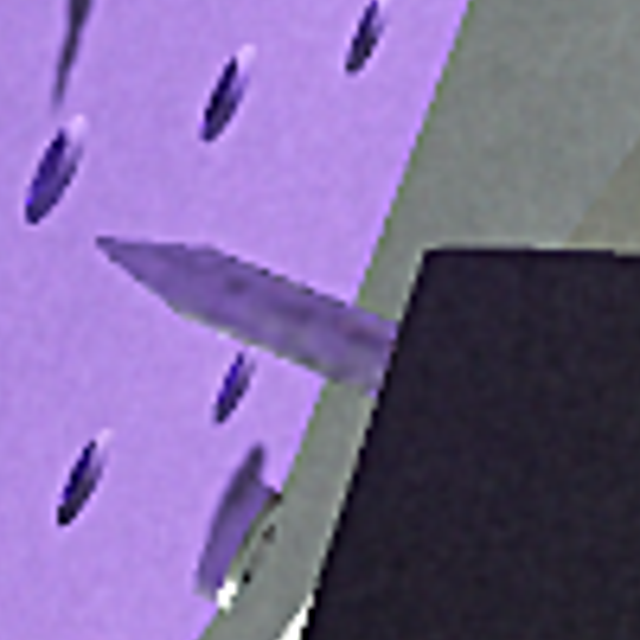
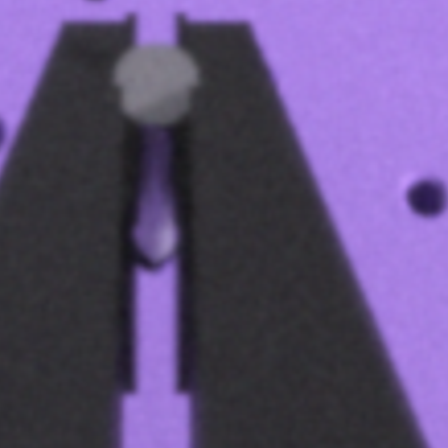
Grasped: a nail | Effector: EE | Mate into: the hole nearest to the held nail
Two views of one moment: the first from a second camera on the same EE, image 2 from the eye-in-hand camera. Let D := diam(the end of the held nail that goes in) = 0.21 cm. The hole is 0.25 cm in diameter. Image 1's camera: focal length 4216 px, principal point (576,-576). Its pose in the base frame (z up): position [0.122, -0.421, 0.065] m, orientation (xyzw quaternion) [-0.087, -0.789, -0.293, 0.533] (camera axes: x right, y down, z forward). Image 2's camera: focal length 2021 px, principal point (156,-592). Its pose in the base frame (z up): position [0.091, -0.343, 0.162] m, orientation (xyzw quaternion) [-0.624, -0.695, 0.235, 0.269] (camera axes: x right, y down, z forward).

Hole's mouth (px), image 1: (56,169)
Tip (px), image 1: (98,242)
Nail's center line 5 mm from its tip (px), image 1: (257,307)
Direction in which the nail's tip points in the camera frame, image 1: [-0.90, -0.30, 0.30]
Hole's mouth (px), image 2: (149,248)
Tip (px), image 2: (156,259)
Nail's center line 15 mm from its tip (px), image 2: (156,166)
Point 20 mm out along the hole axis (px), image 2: (176,125)
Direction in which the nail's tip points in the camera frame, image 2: [0.00, 0.67, 0.74]
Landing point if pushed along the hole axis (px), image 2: (153,271)
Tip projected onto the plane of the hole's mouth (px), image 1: (29,208)
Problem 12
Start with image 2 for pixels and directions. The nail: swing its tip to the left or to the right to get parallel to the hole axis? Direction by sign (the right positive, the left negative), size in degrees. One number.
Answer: -4.7
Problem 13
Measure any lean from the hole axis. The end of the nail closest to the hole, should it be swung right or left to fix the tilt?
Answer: It should be swung left.
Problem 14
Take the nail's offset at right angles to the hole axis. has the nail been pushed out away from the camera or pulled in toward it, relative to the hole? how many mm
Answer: pulled in toward the camera, 1 mm
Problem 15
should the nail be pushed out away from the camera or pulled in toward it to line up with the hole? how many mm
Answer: pushed out away from the camera, 1 mm
